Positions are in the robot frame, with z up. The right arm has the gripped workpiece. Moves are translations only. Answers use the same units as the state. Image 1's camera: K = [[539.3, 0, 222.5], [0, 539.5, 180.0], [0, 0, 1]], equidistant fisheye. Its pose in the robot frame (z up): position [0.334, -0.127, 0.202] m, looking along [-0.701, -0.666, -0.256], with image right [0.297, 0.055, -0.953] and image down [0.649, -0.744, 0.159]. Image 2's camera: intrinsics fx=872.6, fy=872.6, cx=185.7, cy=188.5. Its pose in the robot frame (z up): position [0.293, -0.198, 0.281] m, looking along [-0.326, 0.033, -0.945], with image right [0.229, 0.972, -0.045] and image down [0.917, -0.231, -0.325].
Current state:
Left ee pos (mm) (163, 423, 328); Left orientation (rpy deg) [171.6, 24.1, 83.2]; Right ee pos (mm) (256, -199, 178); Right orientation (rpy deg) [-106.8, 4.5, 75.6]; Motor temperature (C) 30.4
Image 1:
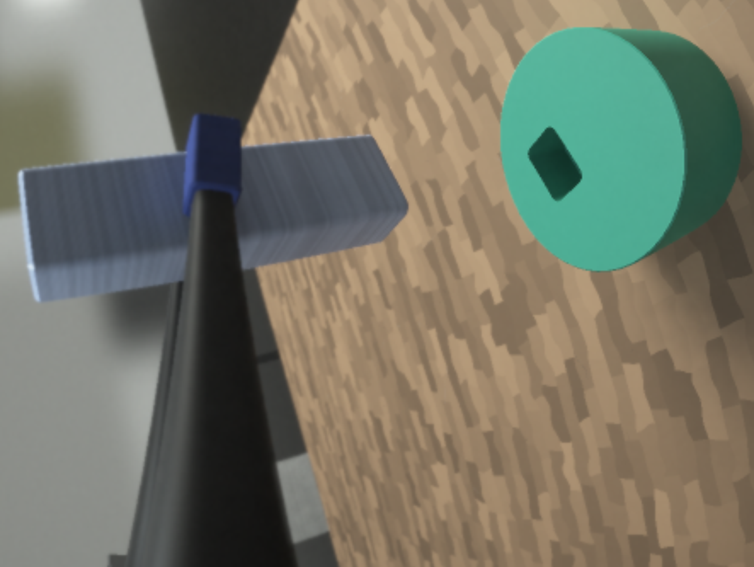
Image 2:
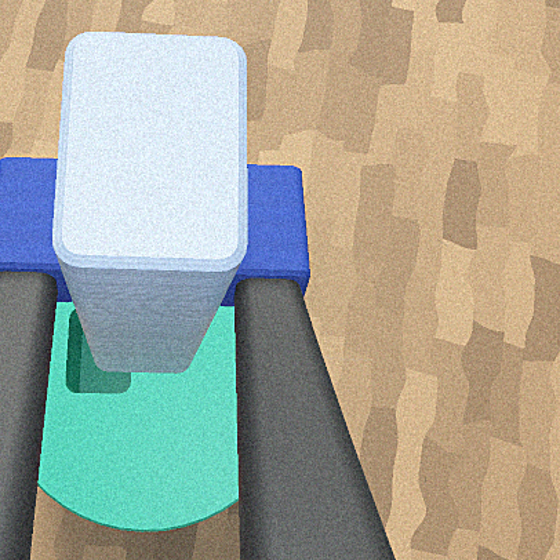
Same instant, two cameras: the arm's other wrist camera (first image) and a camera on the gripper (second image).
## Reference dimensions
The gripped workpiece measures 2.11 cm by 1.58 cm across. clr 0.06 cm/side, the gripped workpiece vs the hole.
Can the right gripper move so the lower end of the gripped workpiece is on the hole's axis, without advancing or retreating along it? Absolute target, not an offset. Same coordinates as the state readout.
(245, -217, 178)
